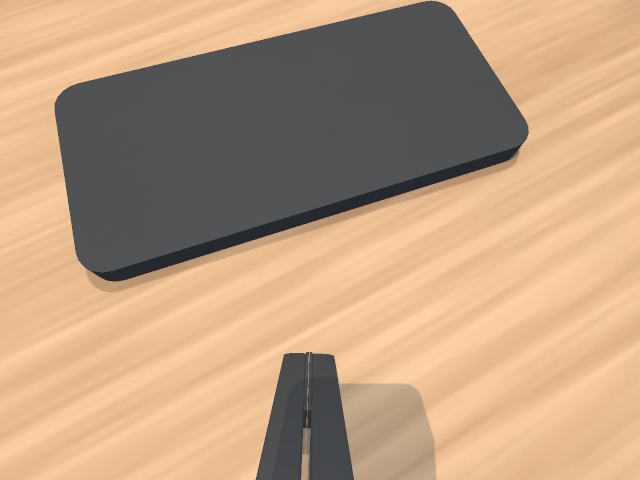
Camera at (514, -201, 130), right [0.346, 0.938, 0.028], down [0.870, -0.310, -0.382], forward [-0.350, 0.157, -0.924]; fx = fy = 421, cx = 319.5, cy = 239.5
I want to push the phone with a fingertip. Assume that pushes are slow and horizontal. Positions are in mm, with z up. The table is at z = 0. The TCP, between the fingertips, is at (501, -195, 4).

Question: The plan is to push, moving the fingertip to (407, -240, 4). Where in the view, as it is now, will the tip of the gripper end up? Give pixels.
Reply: (98, 145)

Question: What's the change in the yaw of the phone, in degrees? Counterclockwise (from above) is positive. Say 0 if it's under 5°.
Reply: -29

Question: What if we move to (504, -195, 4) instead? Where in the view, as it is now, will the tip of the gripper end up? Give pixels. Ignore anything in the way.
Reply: (312, 370)
